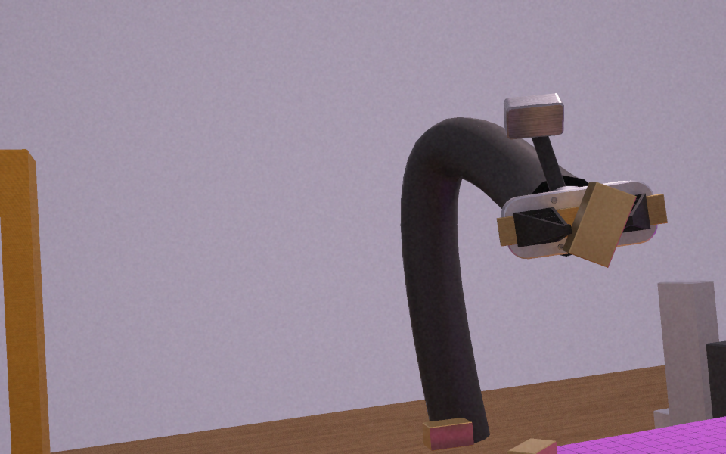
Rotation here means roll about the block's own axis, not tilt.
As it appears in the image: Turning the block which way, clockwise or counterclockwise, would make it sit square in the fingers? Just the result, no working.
counterclockwise

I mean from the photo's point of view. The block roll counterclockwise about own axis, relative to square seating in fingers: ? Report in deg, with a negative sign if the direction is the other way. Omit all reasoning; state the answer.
-29

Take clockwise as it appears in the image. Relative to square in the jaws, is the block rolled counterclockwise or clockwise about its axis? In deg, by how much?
clockwise, 29 deg

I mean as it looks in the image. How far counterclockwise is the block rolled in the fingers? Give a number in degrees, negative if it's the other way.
-29
